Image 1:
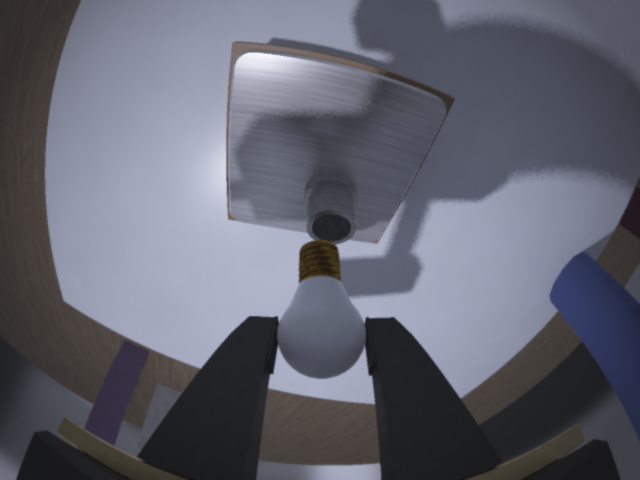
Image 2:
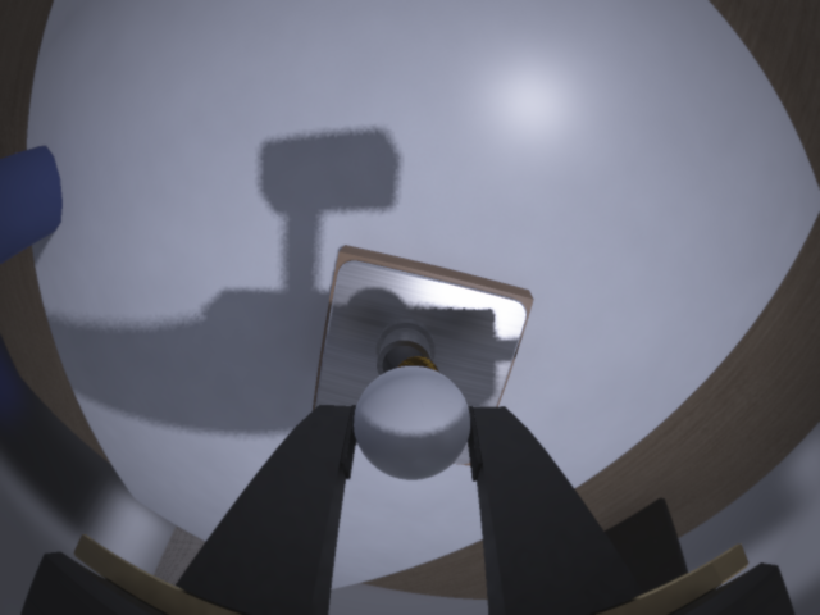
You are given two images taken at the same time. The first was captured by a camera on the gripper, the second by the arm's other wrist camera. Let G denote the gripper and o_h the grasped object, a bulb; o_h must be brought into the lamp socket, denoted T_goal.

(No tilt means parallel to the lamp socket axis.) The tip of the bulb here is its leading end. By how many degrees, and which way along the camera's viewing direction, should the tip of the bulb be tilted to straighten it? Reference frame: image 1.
3° away from the camera
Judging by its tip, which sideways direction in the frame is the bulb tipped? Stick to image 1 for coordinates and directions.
Left
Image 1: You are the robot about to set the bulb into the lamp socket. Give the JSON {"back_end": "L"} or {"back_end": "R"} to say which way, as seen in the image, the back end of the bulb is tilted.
{"back_end": "R"}
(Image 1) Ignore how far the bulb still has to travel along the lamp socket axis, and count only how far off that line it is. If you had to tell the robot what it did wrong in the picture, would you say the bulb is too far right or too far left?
I'd say it's too far left.
